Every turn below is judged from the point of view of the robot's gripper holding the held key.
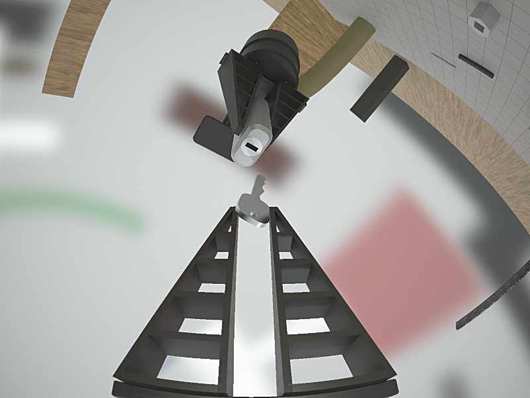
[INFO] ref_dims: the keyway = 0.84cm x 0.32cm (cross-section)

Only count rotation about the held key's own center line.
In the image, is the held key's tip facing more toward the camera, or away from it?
Away
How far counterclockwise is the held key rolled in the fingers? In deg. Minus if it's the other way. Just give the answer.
-29.4
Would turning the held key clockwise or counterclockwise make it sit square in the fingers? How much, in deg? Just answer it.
29.4 deg counterclockwise
